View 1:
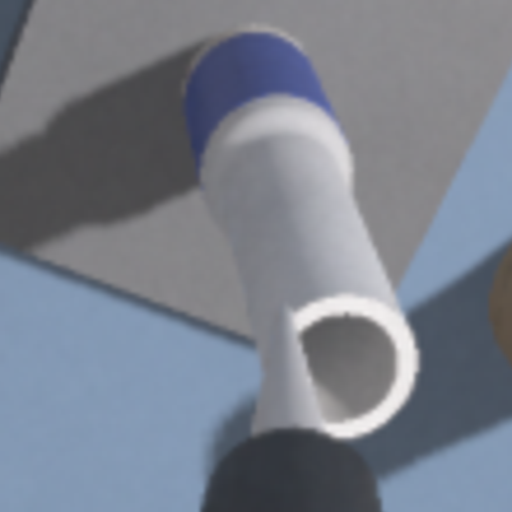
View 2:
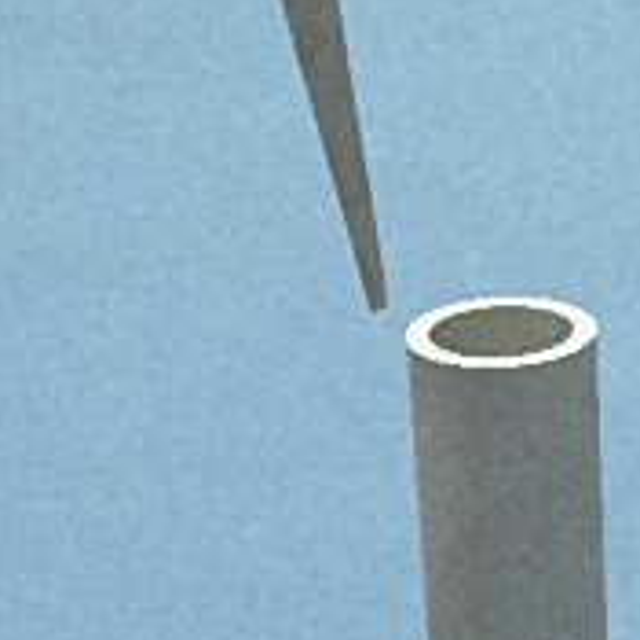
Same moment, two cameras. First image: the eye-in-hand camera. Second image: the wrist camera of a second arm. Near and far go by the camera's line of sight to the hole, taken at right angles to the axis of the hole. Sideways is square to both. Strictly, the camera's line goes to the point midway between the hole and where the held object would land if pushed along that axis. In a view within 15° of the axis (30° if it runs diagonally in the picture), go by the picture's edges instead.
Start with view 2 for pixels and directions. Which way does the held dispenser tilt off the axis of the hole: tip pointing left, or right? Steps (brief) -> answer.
Tip at x=379, y=307
10 mm back along its center line: x=345, y=155
If it were straight, that would be at x=368, y=152
The difference has a component of 22.8 px left
At about 16.42 px/mm, that's 22.8 / 16.42 = 1.4 mm
Its rear end leans asin(1.4 / 10) = 8° that way, so its tip points right
Answer: right
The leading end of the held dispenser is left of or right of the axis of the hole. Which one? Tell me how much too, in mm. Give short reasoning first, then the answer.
Tip at x=379, y=307, hole at x=501, y=331
Gap along the axis ≈ 2.2 mm
Pushed straight in, it lands at x=382, y=340
Its miss has a component of 119.4 px left
Scale that way ≈ 15.81 px/mm
Offset = 119.4 / 15.81 = 7.6 mm
Answer: left, 7.6 mm
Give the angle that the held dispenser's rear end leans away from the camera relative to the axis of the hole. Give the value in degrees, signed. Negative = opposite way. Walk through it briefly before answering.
Tip at x=379, y=307
10 mm back along its center line: x=345, y=155
If it were straight, that would be at x=368, y=152
The difference has a component of 0.6 px closer to the camera
At about 4.85 px/mm, that's 0.6 / 4.85 = 0.1 mm
Its rear end leans asin(0.1 / 10) = 1° that way, so its tip points farther from the camera
Answer: -1
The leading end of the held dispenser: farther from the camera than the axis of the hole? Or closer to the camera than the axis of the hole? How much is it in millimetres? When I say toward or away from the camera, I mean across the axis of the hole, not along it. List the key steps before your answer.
View 2: tip at x=379, y=307, hole at x=501, y=331
View 1: tip at x=283, y=312, hole at x=340, y=368
Let g be the gap along the axis, d the offset away from view 2's camera, and s the offset to the right in view 2
s ≈ -7.6 mm
In view 2 it looks 1.8 mm out along the axis: 0.94 g + 0.35 d + 0.01 s = 1.8
In view 1 it looks -2.7 mm across the axis (right is positive): 0.95 d + 0.31 s = -2.7
Solving: g = 2.1 mm, d = -0.4 mm
Answer: closer, 0.4 mm
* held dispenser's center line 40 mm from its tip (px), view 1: x=289, y=477
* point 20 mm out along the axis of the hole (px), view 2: x=484, y=15
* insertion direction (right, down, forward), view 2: [0.04, 0.89, 0.46]
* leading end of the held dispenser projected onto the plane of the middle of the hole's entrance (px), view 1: x=281, y=302
